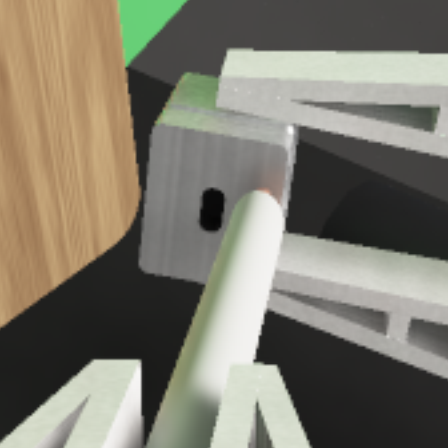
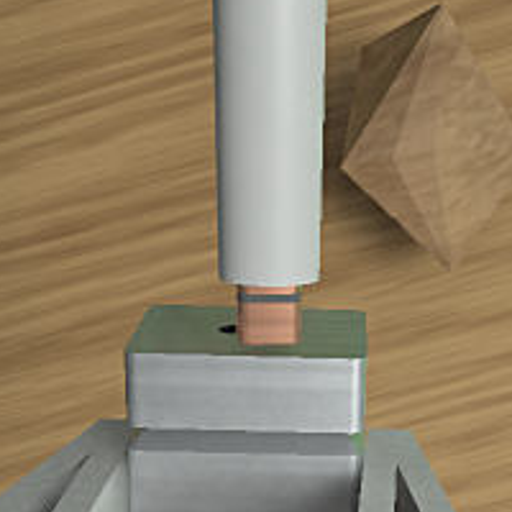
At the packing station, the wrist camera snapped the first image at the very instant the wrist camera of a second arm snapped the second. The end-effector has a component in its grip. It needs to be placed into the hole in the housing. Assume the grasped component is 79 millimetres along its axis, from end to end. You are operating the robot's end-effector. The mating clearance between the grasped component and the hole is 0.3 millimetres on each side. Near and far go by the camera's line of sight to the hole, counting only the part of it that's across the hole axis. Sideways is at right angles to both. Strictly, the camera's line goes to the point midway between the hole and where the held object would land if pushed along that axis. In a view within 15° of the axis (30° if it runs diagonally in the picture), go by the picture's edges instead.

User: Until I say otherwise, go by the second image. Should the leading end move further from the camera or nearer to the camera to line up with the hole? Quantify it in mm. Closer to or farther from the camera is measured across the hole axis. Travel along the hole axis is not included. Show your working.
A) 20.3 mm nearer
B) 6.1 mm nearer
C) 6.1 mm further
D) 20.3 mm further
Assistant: The second image: leading end at (268, 341), hole at (252, 330)
The first image: leading end at (262, 207), hole at (211, 210)
Let g be the gap along the axis, d the offset away from the second image's camera, and s the offset to the right in the second image
s ≈ 1.3 mm
In the second image it looks -0.9 mm out along the axis: 0.97 g + 0.25 d = -0.9
In the first image it looks 5.5 mm across the axis (right is positive): -0.96 d - 0.29 s = 5.5
Solving: g = 0.6 mm, d = -6.1 mm
So: C
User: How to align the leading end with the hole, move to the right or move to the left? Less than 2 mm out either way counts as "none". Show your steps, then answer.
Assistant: Leading end at (268, 341), hole at (252, 330)
Gap along the axis ≈ 0.7 mm
Pushed straight in, it lands at (268, 349)
Its miss has a component of 16.4 px to the right
Scale that way ≈ 12.37 px/mm
Offset = 16.4 / 12.37 = 1.3 mm
So: none
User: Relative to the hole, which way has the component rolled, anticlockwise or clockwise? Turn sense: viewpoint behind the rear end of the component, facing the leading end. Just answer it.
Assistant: anticlockwise
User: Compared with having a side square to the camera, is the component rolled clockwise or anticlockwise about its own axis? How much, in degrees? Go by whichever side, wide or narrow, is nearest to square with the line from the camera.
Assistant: anticlockwise, 4 degrees
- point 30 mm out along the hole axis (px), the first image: (172, 314)
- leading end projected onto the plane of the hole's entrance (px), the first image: (263, 205)
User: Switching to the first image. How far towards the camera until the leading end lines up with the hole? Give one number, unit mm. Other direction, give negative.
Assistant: -2.8
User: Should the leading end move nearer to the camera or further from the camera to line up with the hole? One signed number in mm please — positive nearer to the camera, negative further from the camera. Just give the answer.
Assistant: -2.8
